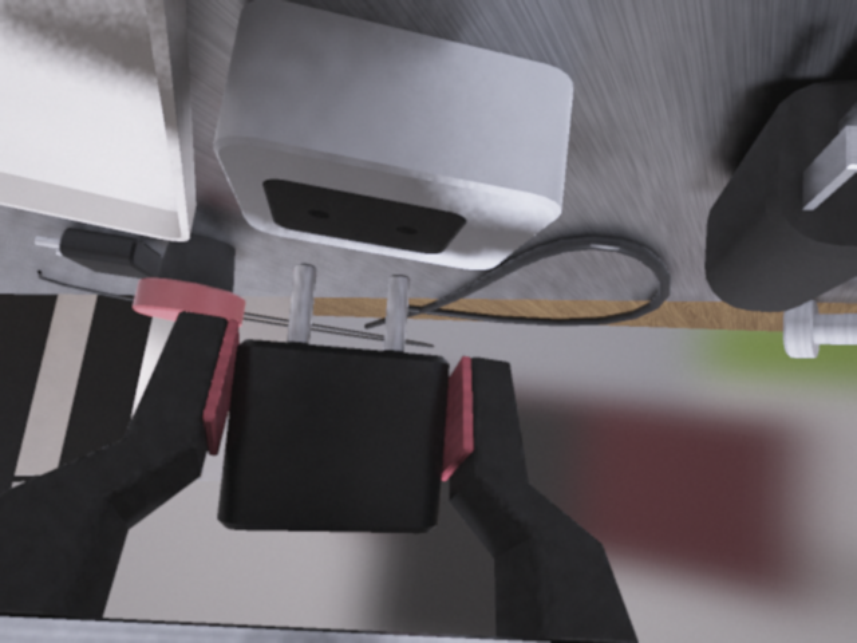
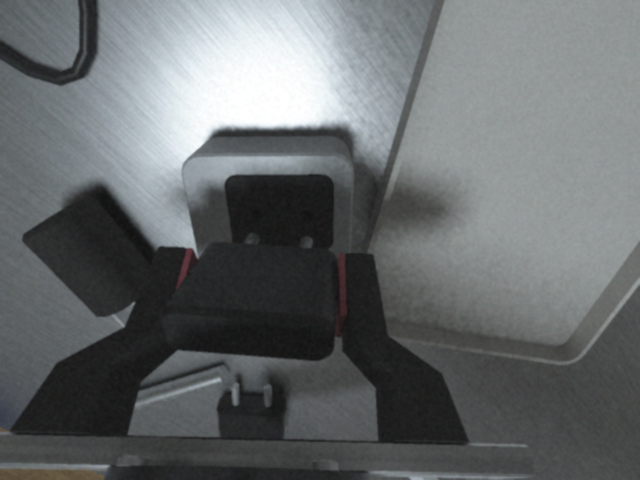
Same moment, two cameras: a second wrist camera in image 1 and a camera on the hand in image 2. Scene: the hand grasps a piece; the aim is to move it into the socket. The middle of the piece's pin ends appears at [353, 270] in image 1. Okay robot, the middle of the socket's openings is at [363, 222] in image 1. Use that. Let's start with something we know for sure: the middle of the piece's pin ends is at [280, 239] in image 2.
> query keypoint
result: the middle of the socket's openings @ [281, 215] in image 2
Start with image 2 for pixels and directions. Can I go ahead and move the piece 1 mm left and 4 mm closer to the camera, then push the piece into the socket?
Not yet. Swing the piece's tail end 3.9 deg right, pivoting on its tip. Roll it 2.8 deg counterclockwise, as seen from its tail end. Then make that move, and push it straight in.
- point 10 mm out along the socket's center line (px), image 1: [356, 267]
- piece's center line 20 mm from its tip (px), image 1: [344, 369]
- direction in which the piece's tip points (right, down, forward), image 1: [0.07, -0.99, 0.12]
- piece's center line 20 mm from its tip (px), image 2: [269, 269]
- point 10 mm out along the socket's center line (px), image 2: [278, 227]
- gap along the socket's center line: 12 mm
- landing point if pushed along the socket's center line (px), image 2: [283, 224]
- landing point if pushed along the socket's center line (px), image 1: [362, 216]
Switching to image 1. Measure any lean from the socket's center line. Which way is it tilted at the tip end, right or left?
left
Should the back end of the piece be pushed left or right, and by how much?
Left, 3.6°
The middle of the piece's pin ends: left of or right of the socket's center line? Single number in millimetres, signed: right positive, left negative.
0
